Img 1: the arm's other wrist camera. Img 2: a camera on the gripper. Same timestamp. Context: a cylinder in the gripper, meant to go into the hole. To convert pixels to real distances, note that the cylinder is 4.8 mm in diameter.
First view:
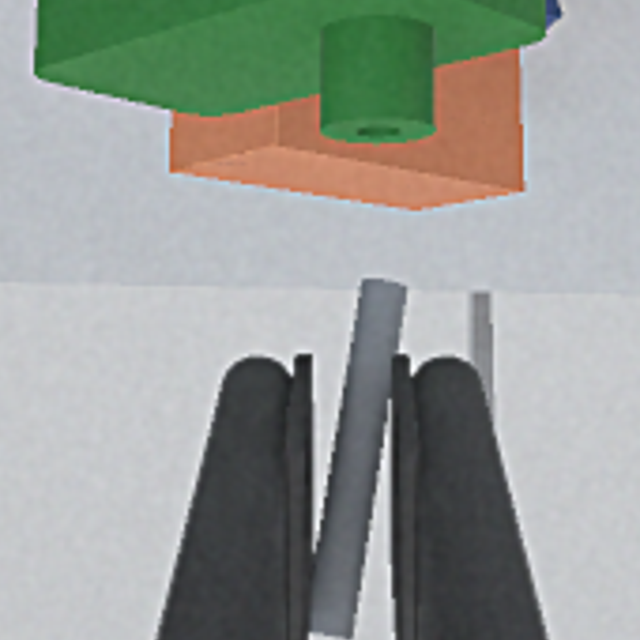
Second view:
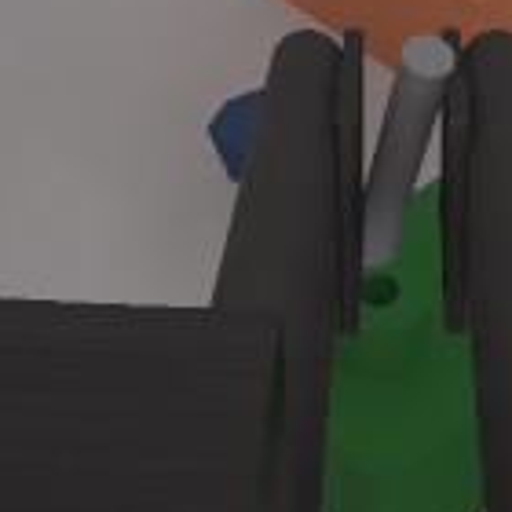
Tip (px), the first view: (384, 285)
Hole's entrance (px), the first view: (378, 131)
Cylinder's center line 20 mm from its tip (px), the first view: (352, 483)
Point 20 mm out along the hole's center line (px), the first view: (379, 314)
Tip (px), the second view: (371, 247)
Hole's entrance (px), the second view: (378, 289)
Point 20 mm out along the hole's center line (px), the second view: (375, 184)
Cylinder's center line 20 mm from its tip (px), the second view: (402, 144)
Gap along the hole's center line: 17.7 mm
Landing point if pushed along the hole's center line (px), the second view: (374, 337)
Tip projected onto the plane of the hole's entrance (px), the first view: (382, 116)
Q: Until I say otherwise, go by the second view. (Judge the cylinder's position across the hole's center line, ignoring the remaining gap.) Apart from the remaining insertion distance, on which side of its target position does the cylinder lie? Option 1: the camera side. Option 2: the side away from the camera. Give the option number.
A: 1
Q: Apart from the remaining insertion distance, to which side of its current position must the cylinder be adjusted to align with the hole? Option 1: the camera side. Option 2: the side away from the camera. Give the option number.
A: 2
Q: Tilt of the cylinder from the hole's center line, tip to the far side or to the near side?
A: Far side
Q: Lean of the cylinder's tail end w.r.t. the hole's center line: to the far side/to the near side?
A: Near side
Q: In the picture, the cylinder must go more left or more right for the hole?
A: More right
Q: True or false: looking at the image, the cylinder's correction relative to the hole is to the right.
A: True
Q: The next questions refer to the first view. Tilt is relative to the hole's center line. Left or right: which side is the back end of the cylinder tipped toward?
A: Left
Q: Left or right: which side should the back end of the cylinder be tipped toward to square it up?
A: Right
